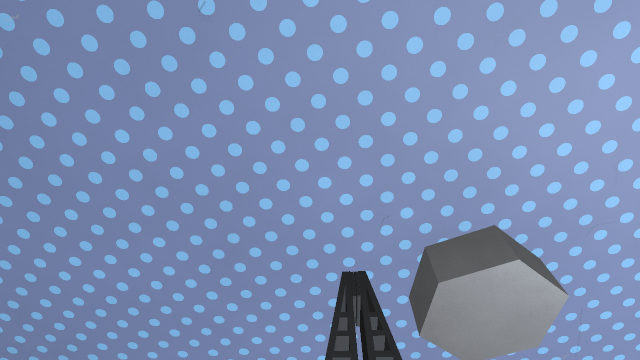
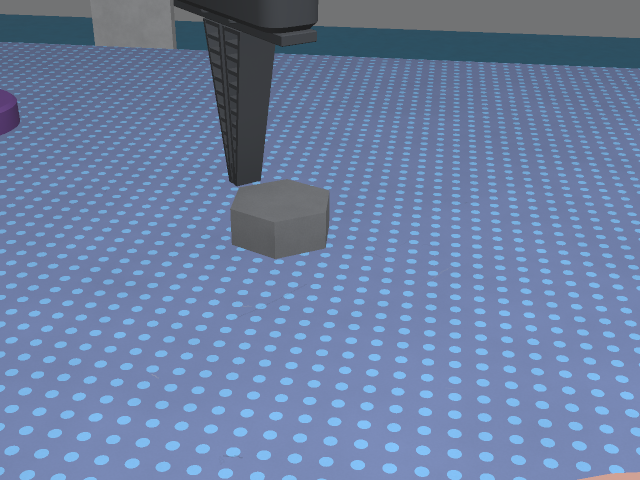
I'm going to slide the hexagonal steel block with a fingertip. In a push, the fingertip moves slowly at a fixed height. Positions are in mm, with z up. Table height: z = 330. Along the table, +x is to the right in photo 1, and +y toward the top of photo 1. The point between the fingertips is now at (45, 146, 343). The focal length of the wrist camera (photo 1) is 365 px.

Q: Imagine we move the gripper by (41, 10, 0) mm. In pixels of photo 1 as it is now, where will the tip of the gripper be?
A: (449, 269)

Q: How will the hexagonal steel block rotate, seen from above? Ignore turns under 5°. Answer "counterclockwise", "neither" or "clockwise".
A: clockwise
